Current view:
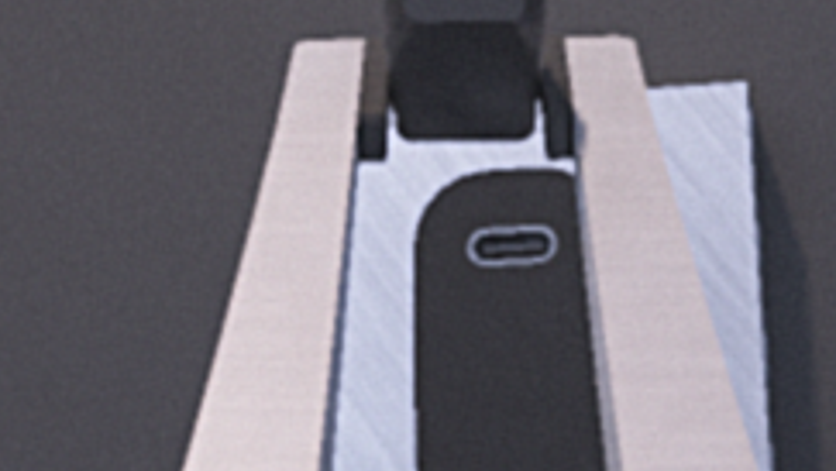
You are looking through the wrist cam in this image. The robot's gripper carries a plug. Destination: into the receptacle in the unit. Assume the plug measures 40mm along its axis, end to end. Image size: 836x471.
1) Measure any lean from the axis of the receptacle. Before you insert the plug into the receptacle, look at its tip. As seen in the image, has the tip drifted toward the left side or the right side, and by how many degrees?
The left side, 11 degrees
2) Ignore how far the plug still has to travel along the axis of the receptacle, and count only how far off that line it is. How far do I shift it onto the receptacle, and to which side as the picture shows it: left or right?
2 mm to the left
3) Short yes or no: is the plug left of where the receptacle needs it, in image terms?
No
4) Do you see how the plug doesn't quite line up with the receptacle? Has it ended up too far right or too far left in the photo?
It's ended up too far right.
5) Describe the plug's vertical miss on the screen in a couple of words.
Too far up
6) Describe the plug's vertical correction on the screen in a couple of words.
Move it down
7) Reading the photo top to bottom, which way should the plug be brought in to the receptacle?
Toward the bottom
